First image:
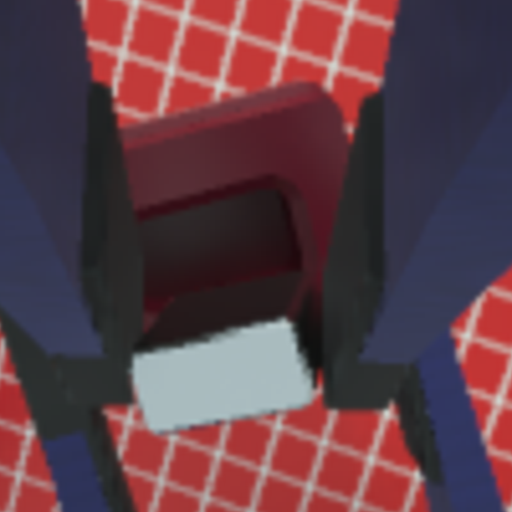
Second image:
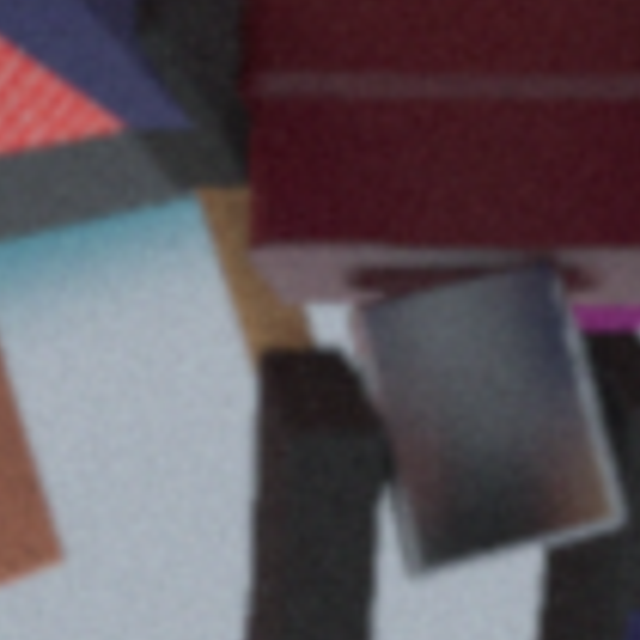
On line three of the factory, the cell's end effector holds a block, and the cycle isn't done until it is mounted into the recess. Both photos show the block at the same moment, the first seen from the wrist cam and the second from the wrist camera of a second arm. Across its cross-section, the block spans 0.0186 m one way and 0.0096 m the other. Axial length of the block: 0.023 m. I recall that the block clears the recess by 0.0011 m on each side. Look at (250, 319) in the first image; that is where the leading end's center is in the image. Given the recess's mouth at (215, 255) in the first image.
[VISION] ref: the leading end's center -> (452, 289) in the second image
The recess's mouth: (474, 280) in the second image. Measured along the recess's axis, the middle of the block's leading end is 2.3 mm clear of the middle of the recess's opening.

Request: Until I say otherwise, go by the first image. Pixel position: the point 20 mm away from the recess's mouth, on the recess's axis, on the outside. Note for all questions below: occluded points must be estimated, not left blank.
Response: (229, 286)

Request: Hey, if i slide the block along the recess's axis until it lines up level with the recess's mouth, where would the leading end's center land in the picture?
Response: (248, 315)

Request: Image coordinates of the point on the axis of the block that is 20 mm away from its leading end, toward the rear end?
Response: (223, 371)

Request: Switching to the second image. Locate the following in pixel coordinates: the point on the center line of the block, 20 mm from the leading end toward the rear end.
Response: (509, 517)

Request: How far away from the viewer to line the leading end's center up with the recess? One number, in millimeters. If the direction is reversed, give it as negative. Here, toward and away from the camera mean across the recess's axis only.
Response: 8.1

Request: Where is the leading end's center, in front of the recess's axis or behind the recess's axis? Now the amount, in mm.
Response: in front, 8.1 mm

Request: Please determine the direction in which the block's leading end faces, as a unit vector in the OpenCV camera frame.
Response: [-0.26, -0.94, 0.23]

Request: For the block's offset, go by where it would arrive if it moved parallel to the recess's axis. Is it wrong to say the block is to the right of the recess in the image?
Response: Yes

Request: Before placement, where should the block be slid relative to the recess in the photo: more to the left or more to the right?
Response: It should be slid more to the right.

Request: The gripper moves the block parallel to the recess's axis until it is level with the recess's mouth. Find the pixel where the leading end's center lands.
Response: (452, 263)

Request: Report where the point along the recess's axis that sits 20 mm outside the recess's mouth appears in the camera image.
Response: (473, 500)

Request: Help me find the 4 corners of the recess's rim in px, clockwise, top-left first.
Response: (356, 268), (590, 268), (581, 291), (365, 291)

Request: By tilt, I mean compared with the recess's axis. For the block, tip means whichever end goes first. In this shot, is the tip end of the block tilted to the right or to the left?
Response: It's tilted to the left.

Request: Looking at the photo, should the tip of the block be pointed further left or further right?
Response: It should be pointed further right.

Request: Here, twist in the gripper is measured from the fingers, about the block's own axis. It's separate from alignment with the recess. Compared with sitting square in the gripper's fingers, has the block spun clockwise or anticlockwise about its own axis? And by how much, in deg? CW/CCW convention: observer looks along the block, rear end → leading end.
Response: anticlockwise, 15°
